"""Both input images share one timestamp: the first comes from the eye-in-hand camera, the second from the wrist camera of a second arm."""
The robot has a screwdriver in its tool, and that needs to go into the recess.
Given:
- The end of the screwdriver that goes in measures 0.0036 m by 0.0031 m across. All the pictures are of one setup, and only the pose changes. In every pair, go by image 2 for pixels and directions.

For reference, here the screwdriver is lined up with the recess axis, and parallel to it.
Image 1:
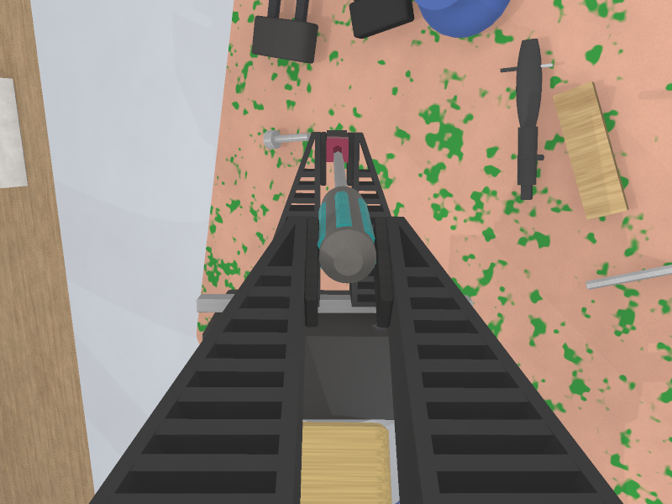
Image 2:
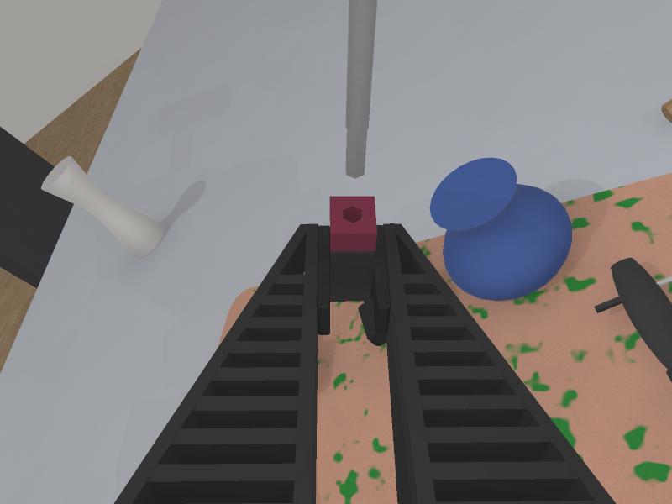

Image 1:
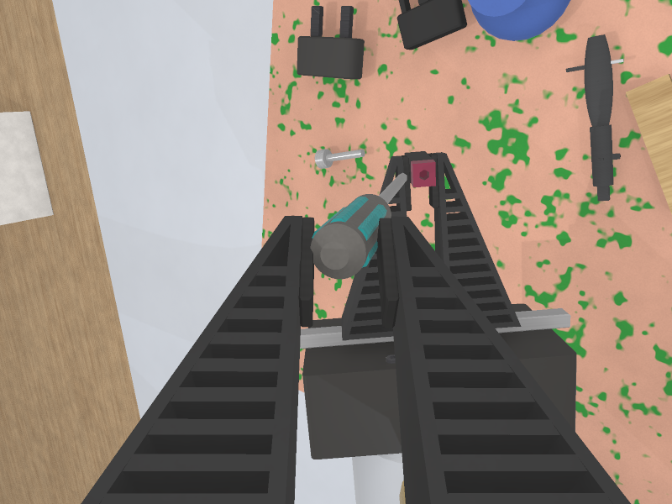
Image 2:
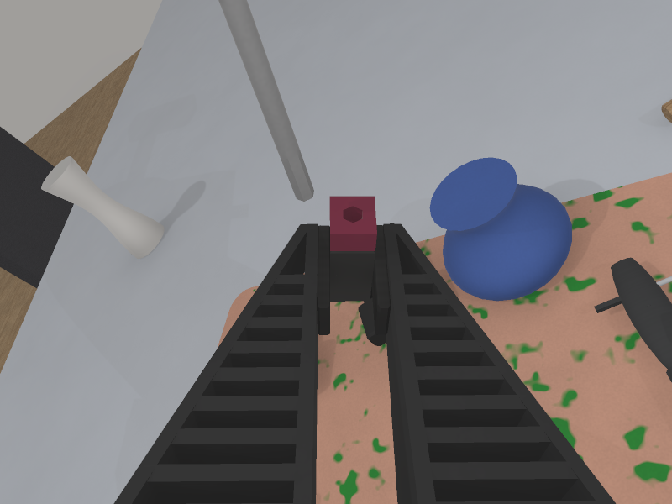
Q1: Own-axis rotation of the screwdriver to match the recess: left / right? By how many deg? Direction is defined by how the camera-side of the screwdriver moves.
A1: Right, 5°

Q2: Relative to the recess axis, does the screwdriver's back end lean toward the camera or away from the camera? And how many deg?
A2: Away, 6°

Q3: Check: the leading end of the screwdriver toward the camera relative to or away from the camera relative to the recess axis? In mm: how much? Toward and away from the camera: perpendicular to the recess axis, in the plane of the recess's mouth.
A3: Away, 0.7 mm

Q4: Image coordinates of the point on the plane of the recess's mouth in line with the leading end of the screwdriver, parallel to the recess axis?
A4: (306, 211)

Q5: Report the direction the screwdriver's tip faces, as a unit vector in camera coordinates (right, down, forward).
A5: [0.23, 0.65, 0.72]

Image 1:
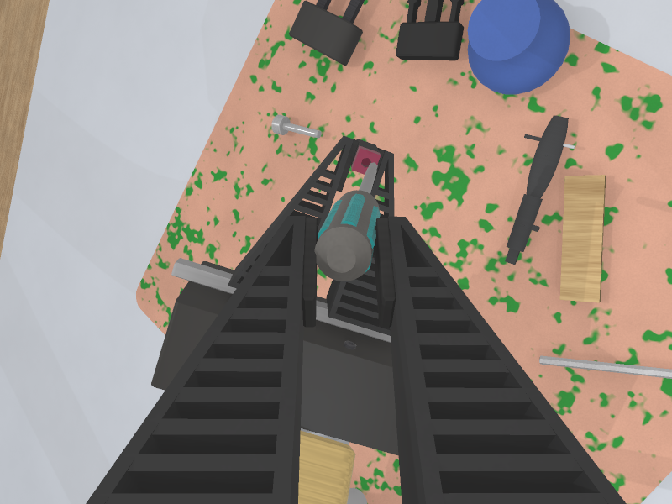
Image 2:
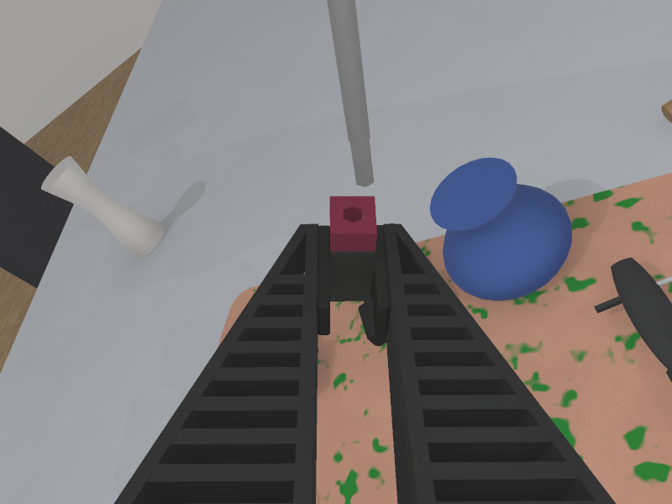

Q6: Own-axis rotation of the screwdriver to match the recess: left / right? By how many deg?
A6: Left, 3°

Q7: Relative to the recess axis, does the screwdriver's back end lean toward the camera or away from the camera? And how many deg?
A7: Toward, 1°

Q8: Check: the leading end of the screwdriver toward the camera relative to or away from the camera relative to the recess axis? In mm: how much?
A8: Away, 0.9 mm

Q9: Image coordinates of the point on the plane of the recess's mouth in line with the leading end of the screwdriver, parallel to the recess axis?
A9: (362, 211)

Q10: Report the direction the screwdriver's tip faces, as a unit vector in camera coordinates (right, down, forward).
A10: [0.13, 0.58, 0.80]

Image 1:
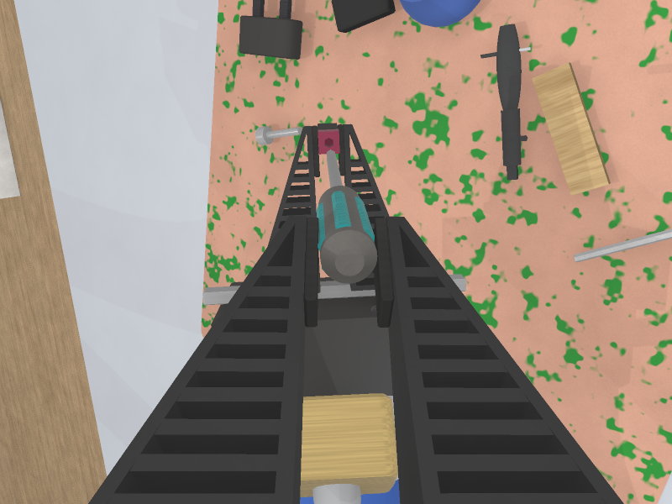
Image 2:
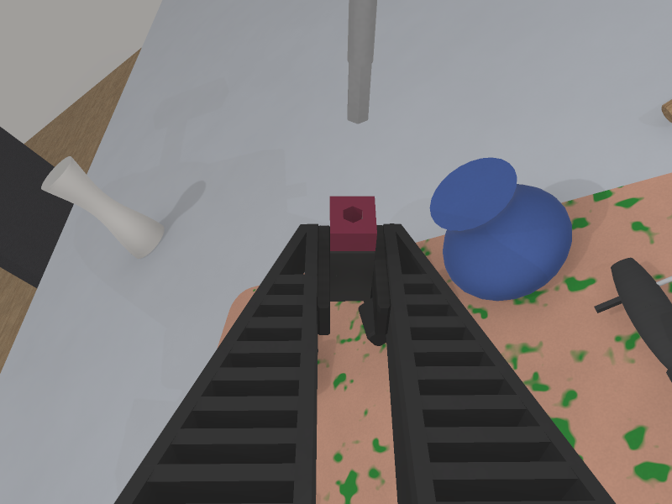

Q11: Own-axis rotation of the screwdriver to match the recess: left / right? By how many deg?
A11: 0°

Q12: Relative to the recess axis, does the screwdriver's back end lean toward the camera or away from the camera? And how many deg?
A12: 0°

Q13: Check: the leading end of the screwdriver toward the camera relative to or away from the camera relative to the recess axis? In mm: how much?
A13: Toward, 0.2 mm

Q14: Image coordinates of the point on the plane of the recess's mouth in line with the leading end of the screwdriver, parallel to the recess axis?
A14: (352, 215)

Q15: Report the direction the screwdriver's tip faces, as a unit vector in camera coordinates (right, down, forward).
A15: [-0.01, 0.60, 0.80]
